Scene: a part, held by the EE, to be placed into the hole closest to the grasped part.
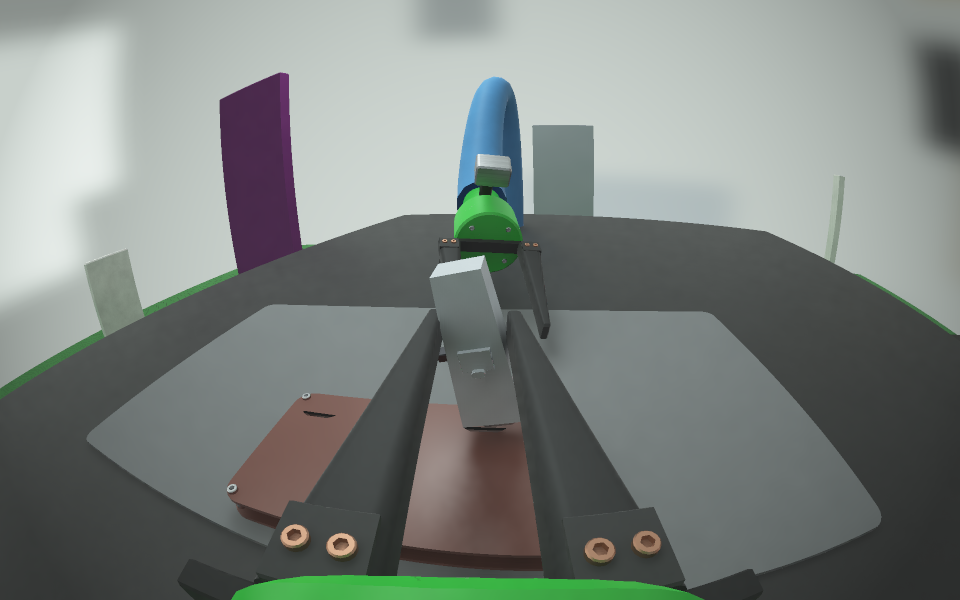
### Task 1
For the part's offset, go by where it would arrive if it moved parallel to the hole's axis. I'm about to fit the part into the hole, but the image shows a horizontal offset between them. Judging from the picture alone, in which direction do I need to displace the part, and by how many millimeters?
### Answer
Left, 7.3 mm.
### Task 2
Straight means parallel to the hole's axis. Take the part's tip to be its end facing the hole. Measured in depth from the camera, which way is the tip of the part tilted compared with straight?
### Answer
Away from the camera
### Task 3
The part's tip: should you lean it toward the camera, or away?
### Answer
toward
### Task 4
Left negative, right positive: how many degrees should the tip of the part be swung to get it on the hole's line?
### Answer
-10°
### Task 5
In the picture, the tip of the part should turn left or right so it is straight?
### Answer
left
